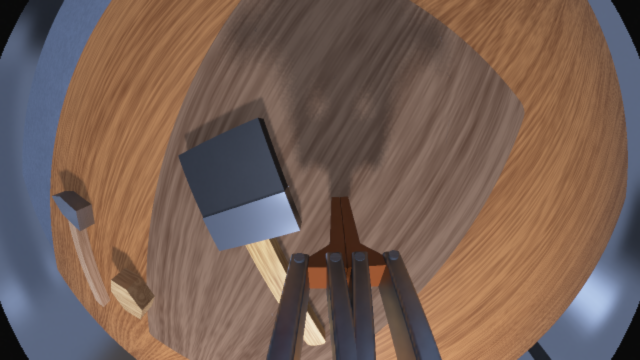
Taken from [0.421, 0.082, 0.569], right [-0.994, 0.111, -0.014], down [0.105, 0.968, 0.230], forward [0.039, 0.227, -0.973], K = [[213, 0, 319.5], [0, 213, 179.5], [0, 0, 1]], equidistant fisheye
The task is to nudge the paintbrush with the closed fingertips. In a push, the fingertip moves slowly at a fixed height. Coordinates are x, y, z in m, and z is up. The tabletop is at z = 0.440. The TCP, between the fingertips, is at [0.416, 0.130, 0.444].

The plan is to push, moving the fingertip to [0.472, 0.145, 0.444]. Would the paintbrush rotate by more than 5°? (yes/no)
no

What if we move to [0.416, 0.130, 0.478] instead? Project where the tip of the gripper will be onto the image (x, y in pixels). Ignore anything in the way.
[344, 233]

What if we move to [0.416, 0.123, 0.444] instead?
[338, 197]

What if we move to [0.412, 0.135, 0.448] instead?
[345, 217]

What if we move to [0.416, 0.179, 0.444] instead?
[344, 269]

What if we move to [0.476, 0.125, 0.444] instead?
[246, 209]
